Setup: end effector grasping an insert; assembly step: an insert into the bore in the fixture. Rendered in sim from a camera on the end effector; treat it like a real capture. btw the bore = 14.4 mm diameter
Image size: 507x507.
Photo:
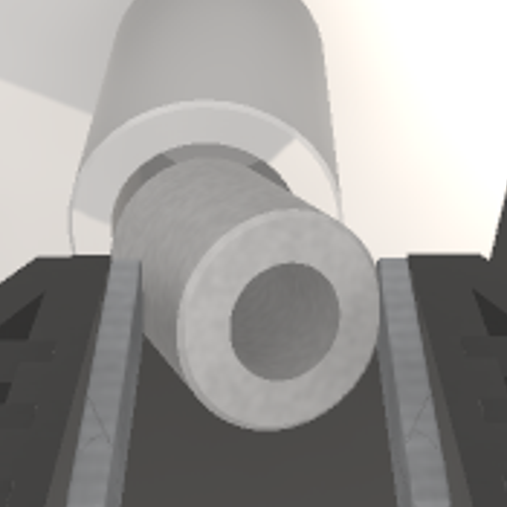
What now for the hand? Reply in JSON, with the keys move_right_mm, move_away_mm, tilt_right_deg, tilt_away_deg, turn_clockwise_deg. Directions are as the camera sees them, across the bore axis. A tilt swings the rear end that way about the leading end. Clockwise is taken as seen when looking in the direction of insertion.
{"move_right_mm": 0.1, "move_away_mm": 3.5, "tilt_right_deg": -19, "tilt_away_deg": 17, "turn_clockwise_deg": 0}
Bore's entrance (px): (205, 228)
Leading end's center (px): (202, 250)
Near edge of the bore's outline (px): (212, 143)
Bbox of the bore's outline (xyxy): [111, 143, 300, 309]
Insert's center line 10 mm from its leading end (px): (252, 293)
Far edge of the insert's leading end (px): (203, 342)
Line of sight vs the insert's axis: 24°
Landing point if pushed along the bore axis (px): (207, 186)
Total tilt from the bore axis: 25°
